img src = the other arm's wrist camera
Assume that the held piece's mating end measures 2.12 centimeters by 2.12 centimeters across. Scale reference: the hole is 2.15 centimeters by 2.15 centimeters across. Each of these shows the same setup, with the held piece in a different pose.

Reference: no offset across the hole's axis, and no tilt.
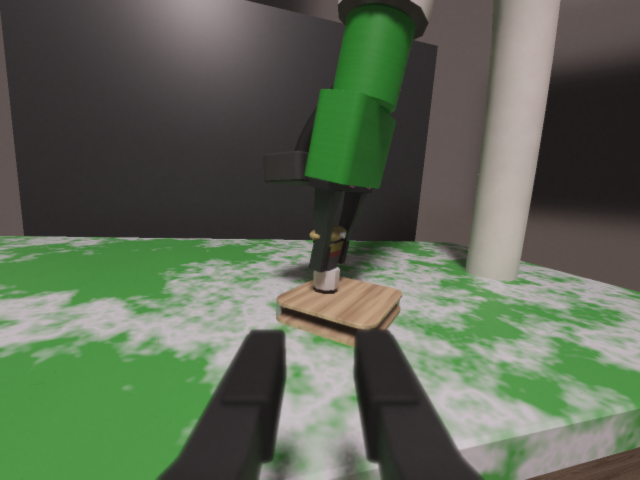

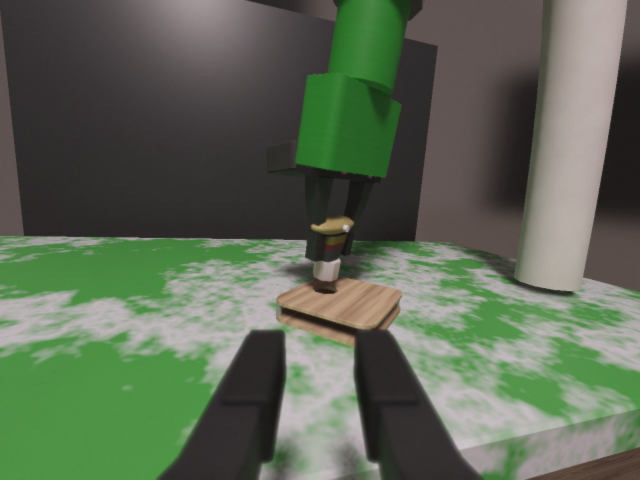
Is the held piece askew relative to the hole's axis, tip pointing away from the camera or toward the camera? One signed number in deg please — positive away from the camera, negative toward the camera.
8
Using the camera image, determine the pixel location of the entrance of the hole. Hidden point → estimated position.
(325, 289)
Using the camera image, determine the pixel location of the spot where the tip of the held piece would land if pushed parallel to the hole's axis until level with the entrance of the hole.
(324, 289)
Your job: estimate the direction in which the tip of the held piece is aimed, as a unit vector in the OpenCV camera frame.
[-0.15, 0.94, 0.30]

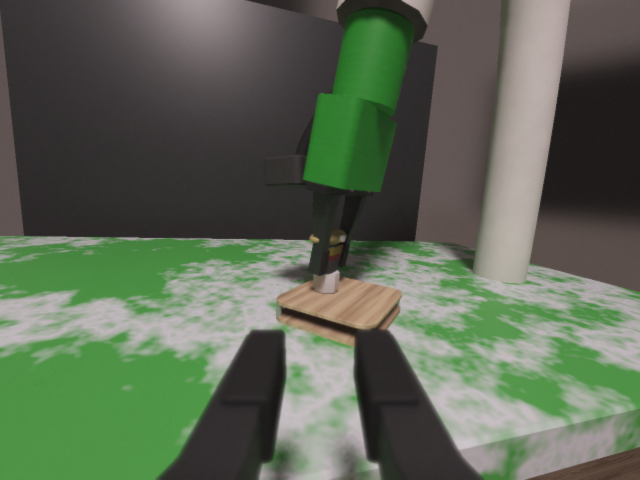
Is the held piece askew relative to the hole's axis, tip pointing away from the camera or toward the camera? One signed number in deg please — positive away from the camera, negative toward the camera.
0
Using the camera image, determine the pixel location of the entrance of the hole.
(325, 289)
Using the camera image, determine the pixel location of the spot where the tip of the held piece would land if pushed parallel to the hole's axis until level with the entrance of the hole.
(325, 289)
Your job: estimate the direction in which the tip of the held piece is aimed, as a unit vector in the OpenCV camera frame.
[-0.06, 0.98, 0.17]

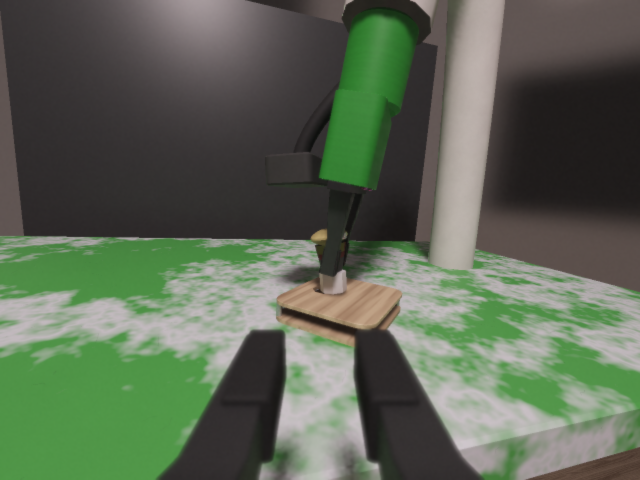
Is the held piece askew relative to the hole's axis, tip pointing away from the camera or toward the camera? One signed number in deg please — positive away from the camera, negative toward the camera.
-4
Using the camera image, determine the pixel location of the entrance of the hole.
(325, 289)
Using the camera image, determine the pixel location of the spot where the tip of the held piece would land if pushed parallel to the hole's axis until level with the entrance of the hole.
(333, 292)
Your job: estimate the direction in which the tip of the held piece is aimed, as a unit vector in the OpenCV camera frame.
[0.07, 0.99, 0.09]

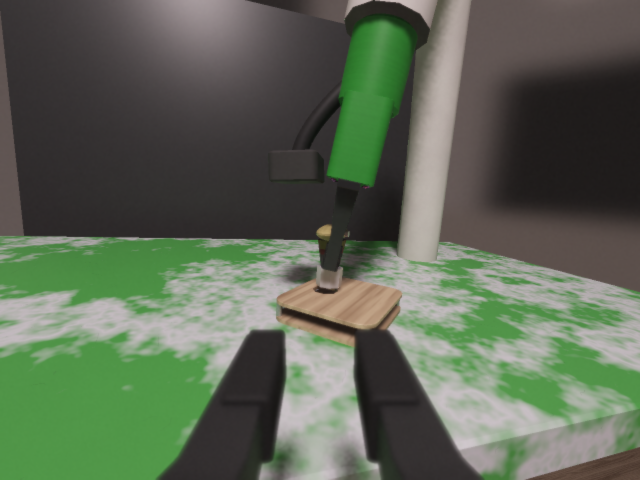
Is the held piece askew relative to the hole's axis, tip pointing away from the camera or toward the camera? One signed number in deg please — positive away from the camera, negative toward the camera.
-2
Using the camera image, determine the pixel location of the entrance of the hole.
(325, 289)
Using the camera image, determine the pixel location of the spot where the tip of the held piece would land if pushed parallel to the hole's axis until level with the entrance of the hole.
(328, 289)
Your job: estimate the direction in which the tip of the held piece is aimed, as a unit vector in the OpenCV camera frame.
[-0.08, 0.99, 0.13]

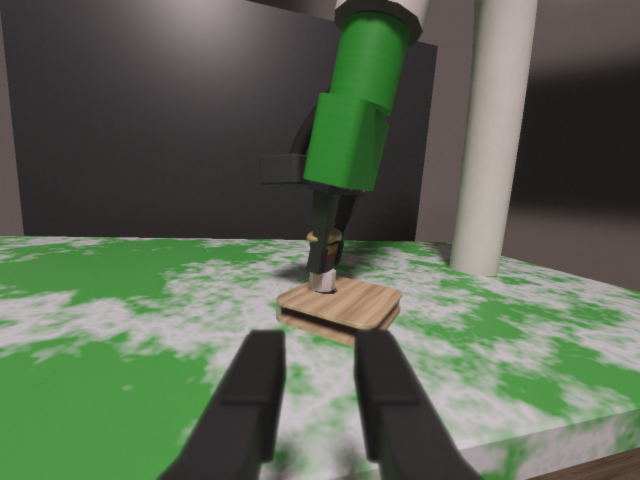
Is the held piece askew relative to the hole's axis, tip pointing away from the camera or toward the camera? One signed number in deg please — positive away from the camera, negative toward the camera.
0
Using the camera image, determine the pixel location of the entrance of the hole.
(325, 289)
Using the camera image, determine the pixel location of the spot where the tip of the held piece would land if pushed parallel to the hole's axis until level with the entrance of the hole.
(321, 288)
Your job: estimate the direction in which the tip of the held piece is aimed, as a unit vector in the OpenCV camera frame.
[-0.06, 0.98, 0.17]

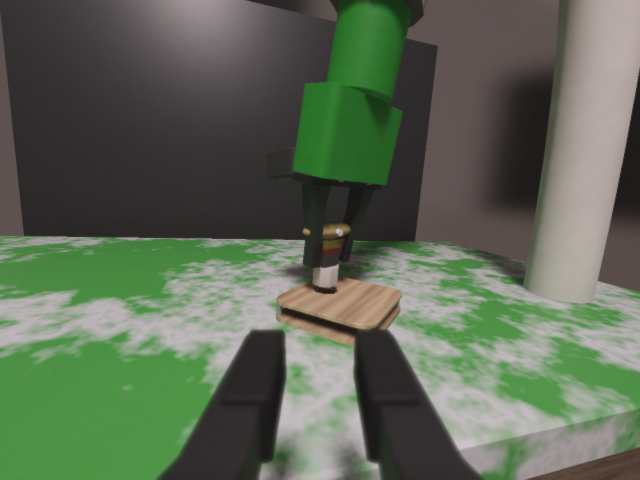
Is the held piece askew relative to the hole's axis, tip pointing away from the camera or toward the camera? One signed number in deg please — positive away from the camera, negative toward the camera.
2
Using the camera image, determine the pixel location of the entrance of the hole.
(325, 289)
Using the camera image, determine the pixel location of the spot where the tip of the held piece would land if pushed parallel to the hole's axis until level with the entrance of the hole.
(324, 290)
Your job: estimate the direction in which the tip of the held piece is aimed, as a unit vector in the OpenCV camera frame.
[-0.07, 0.98, 0.21]
